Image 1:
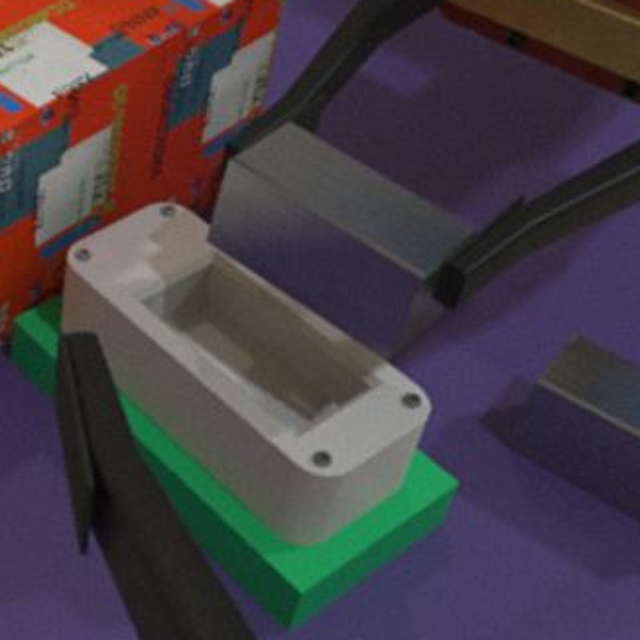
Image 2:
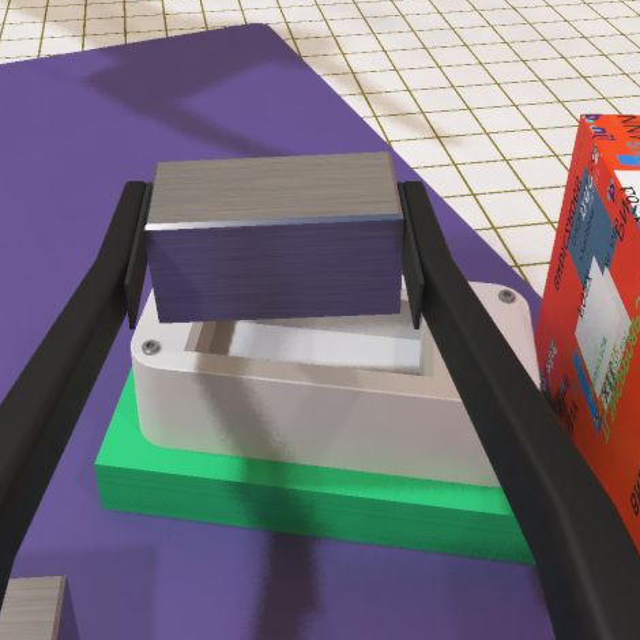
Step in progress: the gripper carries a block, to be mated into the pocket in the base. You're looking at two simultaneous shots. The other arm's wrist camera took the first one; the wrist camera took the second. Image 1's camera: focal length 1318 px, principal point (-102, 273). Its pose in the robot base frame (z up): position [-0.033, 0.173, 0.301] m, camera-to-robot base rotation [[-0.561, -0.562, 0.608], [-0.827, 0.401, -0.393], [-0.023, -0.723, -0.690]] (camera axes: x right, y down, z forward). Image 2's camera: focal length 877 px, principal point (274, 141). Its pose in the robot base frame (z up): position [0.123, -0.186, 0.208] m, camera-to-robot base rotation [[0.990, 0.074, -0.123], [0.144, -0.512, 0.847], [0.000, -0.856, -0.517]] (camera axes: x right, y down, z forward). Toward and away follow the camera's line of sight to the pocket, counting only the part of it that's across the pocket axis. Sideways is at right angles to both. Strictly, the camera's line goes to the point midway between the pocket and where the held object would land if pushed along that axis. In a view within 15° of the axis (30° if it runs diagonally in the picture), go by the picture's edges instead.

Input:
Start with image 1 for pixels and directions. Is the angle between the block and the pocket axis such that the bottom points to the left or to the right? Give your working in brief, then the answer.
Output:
Bottom at (319, 279)
20 mm back along its center line: (343, 217)
If it were straight, that would be at (336, 216)
The difference has a component of 6.4 px to the right
At about 4.55 px/mm, that's 6.4 / 4.55 = 1.4 mm
Its tail end leans asin(1.4 / 20) = 4° that way, so its bottom points to the left
Final answer: Left
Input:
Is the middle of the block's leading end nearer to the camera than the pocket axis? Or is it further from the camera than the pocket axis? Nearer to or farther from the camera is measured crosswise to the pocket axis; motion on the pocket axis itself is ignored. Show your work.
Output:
Image 1: bottom at (319, 279), pocket at (252, 337)
Image 2: bottom at (279, 284), pocket at (313, 319)
Let g be the gap along the axis, d the offset away from image 1's camera, and s the offset to the right in image 1
s ≈ 12.0 mm
In image 1 it looks 17.3 mm out along the axis: 0.71 g + 0.71 d - 0.02 s = 17.3
In image 2 it looks 7.6 mm out along the axis: 0.74 g - 0.59 d - 0.33 s = 7.6
Solving: g = 19.7 mm, d = 5.1 mm
Final answer: Further
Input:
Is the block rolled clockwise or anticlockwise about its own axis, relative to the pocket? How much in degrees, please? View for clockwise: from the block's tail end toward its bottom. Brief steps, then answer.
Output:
Across its bottom, its midline runs from (236, 225) to (409, 337)
Matched to the pocket, that would run from (245, 219) to (400, 344)
So it's rolled about 8° anticlockwise
Final answer: Anticlockwise, 8 degrees
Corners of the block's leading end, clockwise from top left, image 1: (210, 243), (261, 207), (434, 316), (384, 359)
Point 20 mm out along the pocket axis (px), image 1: (266, 280)
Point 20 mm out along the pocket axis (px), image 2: (315, 255)
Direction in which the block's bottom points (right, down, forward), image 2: [0.05, 0.83, 0.56]
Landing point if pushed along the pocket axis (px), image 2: (279, 348)
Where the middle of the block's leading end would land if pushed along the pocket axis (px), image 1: (304, 335)
